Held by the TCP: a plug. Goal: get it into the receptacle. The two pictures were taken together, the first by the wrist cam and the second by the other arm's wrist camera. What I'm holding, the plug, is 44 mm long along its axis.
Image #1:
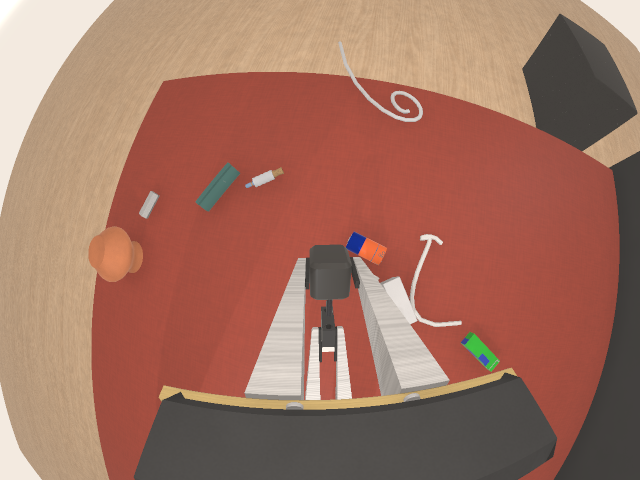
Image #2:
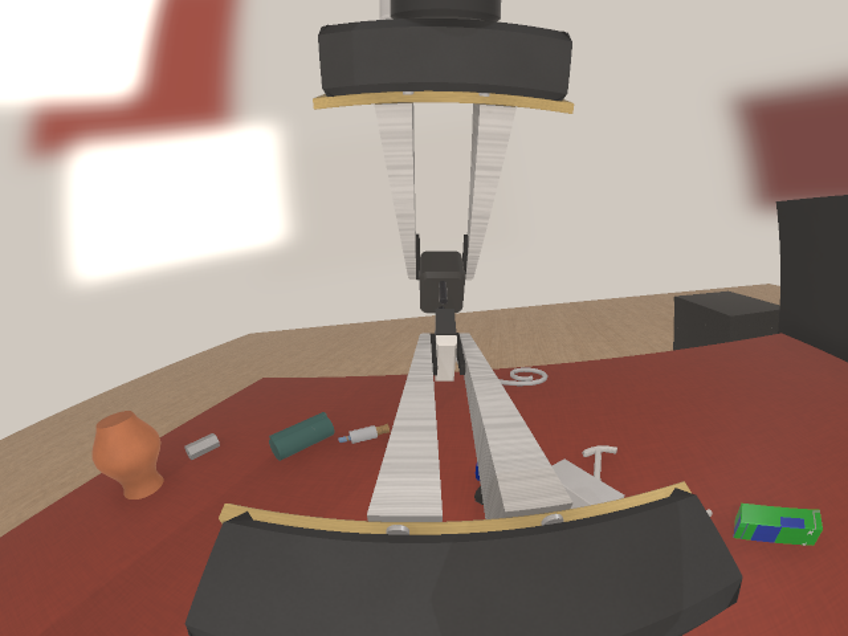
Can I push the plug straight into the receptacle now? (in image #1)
Yes. It's lined up and straight, so push it straight in.
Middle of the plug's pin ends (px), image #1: (328, 306)
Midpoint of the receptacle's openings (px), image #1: (327, 317)
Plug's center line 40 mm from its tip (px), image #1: (329, 258)
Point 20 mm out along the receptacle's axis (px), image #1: (328, 297)
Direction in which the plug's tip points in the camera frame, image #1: [-0.01, 0.91, 0.41]
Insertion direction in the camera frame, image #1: [-0.01, 0.91, 0.41]
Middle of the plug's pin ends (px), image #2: (443, 315)
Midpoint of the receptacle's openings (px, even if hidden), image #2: (443, 329)
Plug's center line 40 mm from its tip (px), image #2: (440, 273)
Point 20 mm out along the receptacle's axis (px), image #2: (442, 304)
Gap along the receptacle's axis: 11.0 mm
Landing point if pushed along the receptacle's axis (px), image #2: (443, 329)
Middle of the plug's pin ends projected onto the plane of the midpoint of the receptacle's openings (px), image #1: (327, 317)
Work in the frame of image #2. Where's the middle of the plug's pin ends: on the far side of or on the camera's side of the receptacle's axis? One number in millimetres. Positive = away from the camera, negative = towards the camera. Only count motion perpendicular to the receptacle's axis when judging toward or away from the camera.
0.0
